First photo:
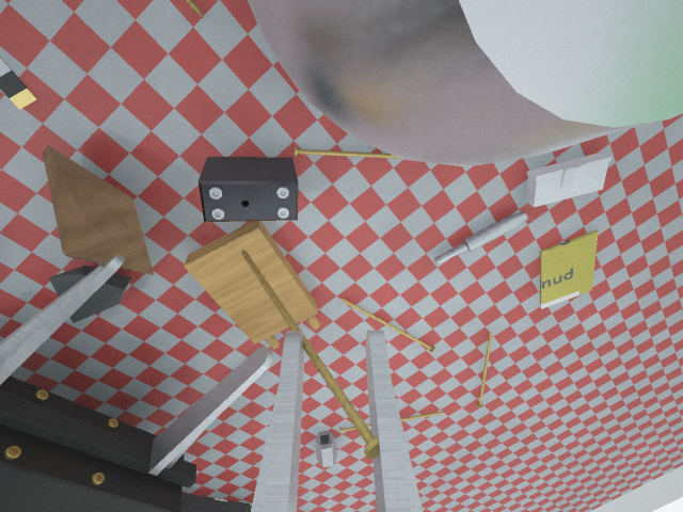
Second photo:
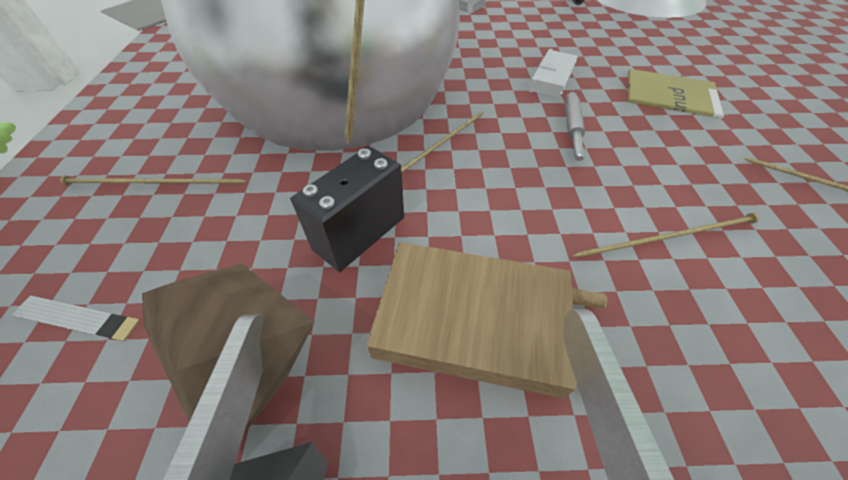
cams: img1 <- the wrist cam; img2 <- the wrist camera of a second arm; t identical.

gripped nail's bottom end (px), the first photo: [241, 249]
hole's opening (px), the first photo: [245, 204]
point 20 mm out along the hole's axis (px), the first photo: [243, 230]
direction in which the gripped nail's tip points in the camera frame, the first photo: [-0.50, -0.47, 0.73]
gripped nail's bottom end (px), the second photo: [347, 144]
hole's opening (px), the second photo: [343, 182]
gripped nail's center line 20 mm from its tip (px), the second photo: [354, 63]
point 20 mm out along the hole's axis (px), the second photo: [331, 128]
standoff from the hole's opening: 19.1 mm
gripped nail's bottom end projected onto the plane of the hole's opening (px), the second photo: [358, 195]
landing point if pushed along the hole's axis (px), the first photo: [244, 223]
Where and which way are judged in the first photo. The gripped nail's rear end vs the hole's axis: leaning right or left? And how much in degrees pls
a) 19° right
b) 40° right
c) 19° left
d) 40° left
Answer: a
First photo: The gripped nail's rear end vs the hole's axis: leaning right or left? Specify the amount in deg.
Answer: 19° right
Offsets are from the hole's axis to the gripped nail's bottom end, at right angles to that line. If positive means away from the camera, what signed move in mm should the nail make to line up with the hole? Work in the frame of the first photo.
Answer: -7.7 mm
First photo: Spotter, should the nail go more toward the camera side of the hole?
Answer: Yes
